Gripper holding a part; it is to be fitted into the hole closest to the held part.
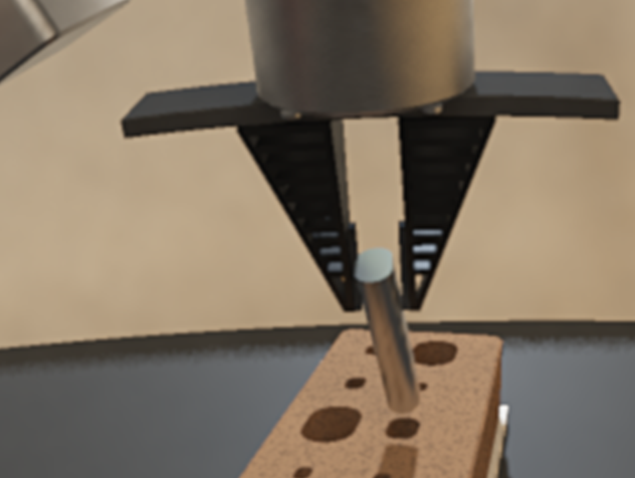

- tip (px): (403, 395)
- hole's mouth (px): (402, 428)
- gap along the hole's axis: 11 mm

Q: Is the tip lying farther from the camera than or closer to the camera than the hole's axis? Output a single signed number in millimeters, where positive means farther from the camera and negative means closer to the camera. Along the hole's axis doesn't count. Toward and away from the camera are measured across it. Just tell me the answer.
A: 2

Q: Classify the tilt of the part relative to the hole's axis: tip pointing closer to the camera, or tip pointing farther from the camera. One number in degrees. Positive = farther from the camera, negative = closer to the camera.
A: 21

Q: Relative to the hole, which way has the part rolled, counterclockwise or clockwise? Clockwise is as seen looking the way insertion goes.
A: counterclockwise

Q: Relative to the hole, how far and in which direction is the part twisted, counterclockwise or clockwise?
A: It's twisted 8° counterclockwise.

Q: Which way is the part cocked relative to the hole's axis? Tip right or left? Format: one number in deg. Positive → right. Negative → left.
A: 8

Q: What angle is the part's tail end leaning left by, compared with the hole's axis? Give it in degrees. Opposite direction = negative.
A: 8
